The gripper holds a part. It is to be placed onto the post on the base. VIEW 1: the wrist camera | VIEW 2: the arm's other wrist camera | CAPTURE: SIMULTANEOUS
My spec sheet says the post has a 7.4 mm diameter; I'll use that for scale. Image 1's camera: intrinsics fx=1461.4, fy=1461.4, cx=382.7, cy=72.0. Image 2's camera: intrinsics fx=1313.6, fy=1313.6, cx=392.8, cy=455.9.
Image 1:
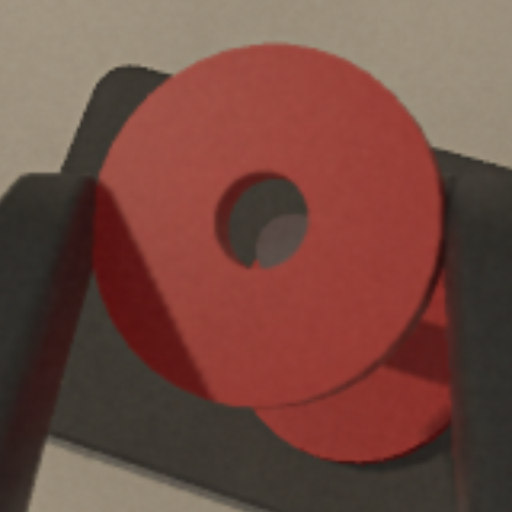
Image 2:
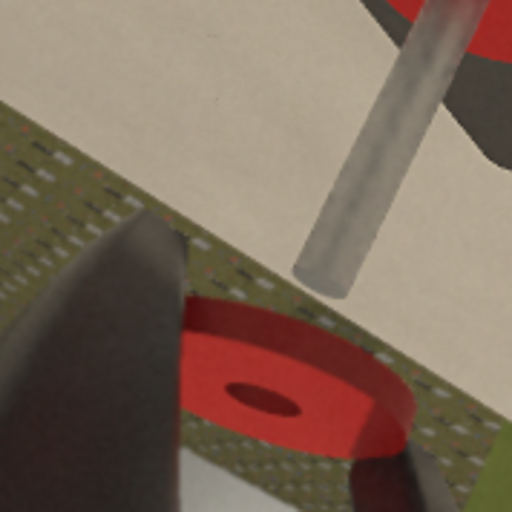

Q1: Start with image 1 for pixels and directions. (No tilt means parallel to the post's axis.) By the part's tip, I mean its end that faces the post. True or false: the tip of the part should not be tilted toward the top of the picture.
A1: True
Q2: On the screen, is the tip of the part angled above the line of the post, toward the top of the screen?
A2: Yes
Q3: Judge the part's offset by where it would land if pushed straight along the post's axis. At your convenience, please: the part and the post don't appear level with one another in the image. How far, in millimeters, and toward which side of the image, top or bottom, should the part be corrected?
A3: Toward the top, 0.8 mm
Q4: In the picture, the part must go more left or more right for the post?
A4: More left
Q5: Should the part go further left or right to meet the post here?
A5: left
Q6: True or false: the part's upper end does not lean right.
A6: true
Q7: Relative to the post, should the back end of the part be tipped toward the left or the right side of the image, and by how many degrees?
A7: Toward the right side, 5 degrees
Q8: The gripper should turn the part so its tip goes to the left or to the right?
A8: So the tip goes to the left.
